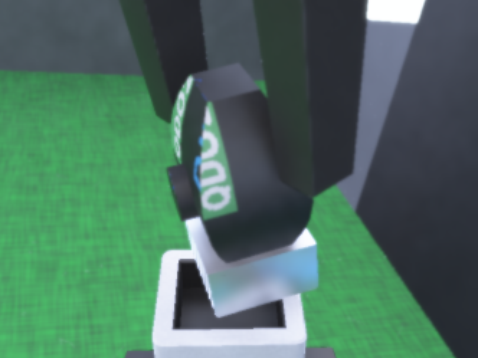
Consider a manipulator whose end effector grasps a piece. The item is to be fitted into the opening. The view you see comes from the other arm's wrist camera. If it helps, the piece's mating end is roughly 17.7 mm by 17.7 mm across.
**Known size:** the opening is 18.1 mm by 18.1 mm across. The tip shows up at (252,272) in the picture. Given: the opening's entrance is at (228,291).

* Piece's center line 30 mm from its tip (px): (229,117)
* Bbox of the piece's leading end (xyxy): [196, 232, 315, 317]
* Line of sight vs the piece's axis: 49°
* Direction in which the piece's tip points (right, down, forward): [0.14, 0.75, 0.65]
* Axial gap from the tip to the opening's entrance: 3.7 mm
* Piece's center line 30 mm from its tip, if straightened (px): (255,112)
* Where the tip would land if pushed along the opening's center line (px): (252,288)
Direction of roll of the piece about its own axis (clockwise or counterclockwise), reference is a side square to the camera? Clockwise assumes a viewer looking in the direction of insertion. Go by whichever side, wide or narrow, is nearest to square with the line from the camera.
Counterclockwise
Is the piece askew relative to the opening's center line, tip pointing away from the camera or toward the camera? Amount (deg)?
Away, 2°
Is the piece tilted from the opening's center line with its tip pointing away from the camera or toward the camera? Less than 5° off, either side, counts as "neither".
neither
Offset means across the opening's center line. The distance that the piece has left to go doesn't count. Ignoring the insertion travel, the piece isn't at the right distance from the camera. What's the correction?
Bring it closer to the camera.
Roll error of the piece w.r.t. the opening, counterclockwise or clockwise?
Counterclockwise
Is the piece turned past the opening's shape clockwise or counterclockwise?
counterclockwise
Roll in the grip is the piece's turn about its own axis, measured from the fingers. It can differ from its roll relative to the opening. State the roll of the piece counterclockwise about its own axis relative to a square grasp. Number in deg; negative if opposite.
-23
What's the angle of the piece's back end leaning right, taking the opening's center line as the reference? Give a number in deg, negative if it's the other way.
-7
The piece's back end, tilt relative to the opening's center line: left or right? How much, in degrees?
Left, 7°
